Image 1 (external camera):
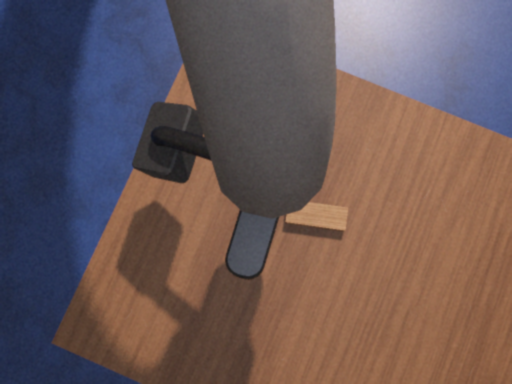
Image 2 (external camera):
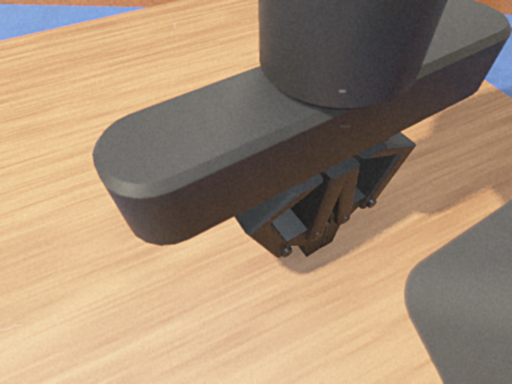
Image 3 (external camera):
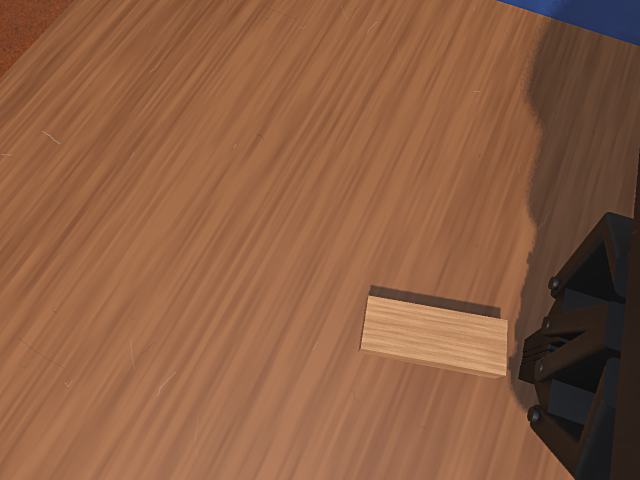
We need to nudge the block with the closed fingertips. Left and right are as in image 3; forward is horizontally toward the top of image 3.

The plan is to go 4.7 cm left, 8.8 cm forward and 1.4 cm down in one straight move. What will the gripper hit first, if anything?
The block
